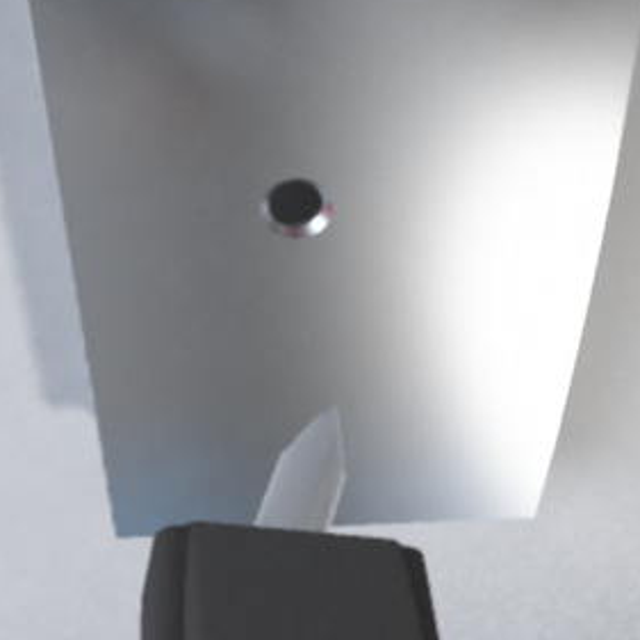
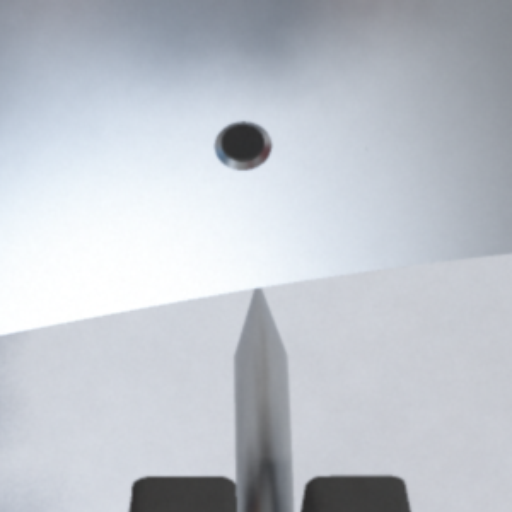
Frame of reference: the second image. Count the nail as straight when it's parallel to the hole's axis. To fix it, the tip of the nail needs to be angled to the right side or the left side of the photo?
It needs to be angled to the left side.

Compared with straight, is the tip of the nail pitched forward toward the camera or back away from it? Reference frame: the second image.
The tip is pitched forward toward the camera.
